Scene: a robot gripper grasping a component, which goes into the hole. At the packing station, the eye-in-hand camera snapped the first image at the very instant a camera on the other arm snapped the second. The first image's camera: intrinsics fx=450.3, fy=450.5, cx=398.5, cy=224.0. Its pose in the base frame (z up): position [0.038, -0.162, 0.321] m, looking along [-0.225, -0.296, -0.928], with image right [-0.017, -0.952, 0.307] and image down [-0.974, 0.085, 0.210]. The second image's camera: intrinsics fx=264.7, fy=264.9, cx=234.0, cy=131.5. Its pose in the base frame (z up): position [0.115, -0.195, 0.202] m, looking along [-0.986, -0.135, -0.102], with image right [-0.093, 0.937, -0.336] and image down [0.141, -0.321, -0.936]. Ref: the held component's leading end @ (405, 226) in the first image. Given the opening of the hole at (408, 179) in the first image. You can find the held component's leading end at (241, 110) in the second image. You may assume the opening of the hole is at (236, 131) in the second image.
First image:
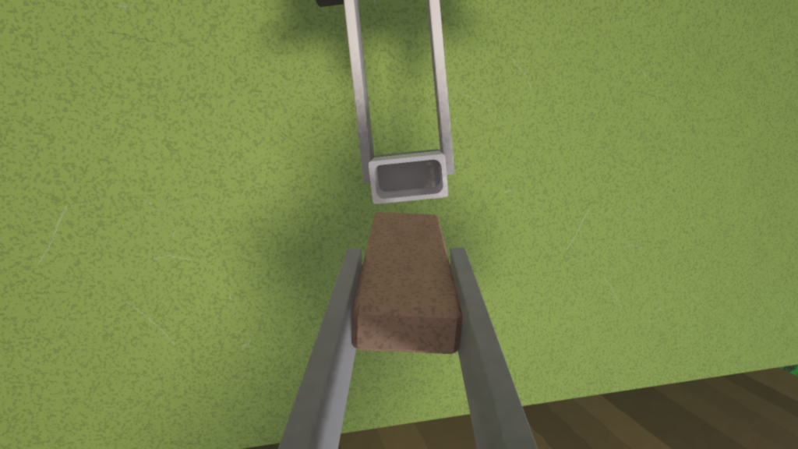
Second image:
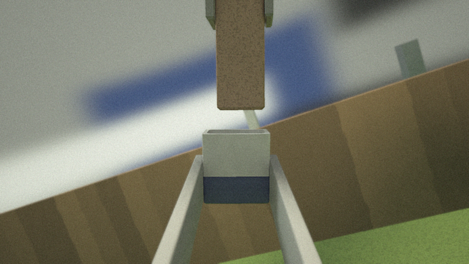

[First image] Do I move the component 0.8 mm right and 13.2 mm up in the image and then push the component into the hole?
Not yet. Swing the component's rear end 4° up in the image, pivoting on its tip. Turn it 9° counterclockwise, as seen from its rear end. Then make that move, and guide it straight in.

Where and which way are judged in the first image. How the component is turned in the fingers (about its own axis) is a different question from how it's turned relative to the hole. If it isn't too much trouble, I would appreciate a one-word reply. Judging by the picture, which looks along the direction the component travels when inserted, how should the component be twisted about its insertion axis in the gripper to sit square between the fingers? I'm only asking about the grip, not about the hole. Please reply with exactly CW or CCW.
CCW

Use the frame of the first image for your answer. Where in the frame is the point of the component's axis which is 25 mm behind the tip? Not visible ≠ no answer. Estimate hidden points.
(405, 257)

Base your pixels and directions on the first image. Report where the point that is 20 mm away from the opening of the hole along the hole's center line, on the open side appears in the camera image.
(408, 189)

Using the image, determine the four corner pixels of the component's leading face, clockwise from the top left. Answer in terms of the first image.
(377, 214), (434, 217), (433, 238), (377, 235)

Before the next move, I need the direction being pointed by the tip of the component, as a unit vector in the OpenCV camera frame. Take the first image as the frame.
[0.01, -0.30, 0.95]

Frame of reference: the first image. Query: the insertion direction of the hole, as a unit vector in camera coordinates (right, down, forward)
[0.03, -0.23, 0.97]

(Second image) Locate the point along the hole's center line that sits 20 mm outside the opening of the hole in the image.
(235, 75)

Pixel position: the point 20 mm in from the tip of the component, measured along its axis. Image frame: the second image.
(240, 60)

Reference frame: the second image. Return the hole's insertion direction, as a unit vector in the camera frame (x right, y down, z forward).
[0.01, 0.99, 0.14]

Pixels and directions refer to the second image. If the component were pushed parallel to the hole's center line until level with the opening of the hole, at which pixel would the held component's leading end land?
(241, 127)

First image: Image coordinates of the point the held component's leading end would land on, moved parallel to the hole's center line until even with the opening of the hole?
(405, 221)

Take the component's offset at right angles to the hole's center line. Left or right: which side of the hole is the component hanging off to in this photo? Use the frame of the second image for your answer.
right

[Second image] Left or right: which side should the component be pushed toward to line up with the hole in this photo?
left

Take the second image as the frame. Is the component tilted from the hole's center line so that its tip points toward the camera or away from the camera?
toward

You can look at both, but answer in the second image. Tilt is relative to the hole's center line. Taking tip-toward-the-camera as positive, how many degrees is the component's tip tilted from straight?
4 degrees
